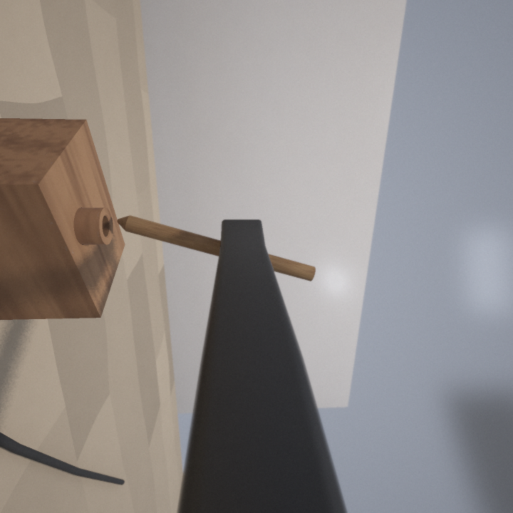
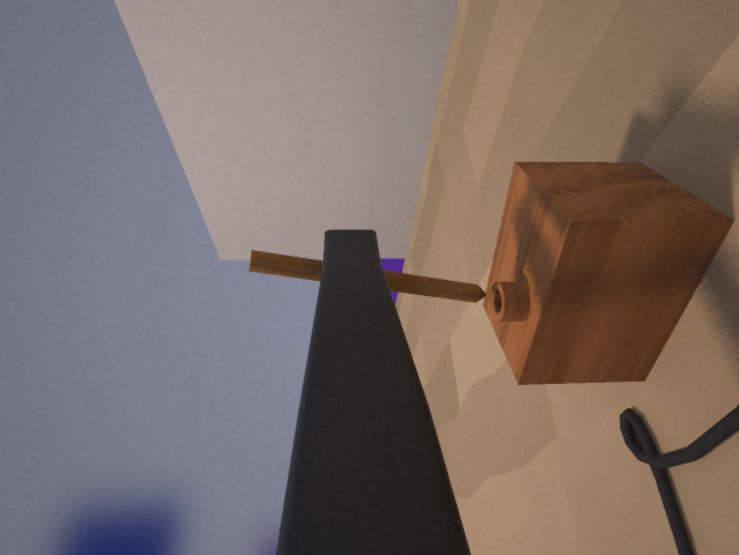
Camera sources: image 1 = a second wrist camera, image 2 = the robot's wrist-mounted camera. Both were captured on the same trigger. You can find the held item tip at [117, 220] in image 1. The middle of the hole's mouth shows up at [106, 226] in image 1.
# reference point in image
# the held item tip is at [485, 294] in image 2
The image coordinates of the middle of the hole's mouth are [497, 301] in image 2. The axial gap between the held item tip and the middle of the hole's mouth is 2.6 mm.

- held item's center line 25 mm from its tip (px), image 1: [194, 241]
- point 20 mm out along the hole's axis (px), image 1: [171, 225]
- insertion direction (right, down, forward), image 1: [-1.00, 0.01, -0.07]
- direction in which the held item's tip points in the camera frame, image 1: [-0.95, -0.26, -0.16]
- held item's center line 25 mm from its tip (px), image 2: [406, 283]
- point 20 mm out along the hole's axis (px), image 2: [428, 302]
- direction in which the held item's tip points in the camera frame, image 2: [0.94, 0.14, 0.31]
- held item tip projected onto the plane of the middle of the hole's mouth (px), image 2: [494, 294]
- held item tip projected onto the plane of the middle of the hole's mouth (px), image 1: [109, 220]

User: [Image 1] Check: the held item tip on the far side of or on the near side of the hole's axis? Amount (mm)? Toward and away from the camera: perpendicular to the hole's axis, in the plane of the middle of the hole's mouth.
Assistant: 3 mm to the far side

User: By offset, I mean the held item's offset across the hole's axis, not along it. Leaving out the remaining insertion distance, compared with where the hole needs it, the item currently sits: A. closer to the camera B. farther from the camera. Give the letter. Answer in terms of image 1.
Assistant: B

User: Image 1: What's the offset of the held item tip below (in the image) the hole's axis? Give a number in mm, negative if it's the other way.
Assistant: -2

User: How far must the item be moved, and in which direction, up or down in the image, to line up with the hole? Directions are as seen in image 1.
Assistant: 2 mm down

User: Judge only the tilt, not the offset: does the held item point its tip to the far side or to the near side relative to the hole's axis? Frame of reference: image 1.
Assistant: near side

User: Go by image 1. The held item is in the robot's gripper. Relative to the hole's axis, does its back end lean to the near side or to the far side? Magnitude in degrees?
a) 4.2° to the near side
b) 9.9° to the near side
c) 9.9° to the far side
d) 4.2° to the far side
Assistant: d

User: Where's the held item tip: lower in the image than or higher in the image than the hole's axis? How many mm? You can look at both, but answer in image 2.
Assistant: 2 mm higher

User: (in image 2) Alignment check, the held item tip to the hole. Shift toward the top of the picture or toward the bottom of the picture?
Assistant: down
